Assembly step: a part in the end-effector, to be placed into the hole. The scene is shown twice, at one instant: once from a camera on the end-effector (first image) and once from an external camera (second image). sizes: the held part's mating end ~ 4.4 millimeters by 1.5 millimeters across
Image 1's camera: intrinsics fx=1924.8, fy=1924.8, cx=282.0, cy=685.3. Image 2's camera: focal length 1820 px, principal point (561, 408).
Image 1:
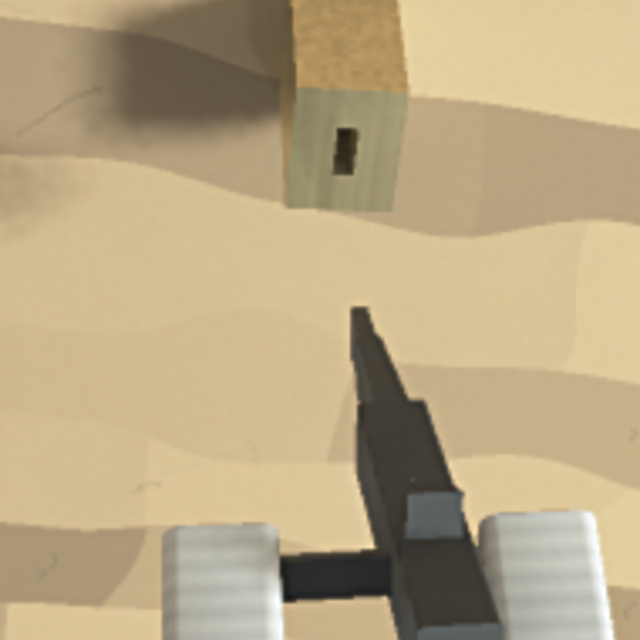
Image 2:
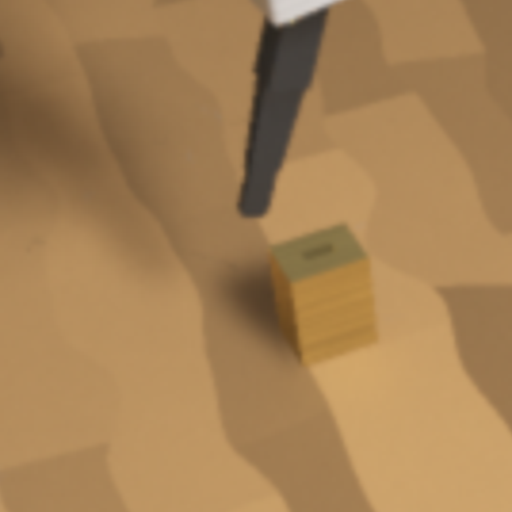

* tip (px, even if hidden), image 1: (356, 325)
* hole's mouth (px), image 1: (345, 152)
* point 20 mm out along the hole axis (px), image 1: (358, 306)
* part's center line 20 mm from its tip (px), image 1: (387, 428)
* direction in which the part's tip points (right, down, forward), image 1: [-0.09, -0.55, 0.83]
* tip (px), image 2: (251, 215)
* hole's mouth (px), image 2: (318, 252)
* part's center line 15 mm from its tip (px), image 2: (271, 124)
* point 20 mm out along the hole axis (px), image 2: (304, 139)
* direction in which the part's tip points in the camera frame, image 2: [-0.28, 0.76, 0.58]
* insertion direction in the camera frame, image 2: [0.01, 0.72, 0.70]
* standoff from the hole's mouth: 11.2 mm
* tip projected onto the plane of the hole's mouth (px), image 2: (261, 277)
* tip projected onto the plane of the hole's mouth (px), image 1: (350, 241)
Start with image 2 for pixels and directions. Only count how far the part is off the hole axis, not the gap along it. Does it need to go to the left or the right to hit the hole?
right
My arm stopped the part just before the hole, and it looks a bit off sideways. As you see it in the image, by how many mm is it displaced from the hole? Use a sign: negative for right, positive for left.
+8.6 mm
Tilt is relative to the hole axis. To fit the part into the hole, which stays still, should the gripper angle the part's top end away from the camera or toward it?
Angle the top end 3 degrees toward the camera.
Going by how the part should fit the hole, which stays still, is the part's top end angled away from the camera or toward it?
The top end is angled 3 degrees away from the camera.
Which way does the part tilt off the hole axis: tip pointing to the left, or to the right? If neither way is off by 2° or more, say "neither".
left
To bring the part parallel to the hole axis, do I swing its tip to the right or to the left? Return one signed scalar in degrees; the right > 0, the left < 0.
18
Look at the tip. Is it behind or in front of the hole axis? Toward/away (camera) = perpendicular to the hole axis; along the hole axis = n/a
in front
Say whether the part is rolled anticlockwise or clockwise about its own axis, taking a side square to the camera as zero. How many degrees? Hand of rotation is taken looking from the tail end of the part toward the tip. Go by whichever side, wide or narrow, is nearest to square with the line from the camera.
Hard to tell from this view: probably between 12° anticlockwise and 60° anticlockwise. I'd look again from closer, or from another side.
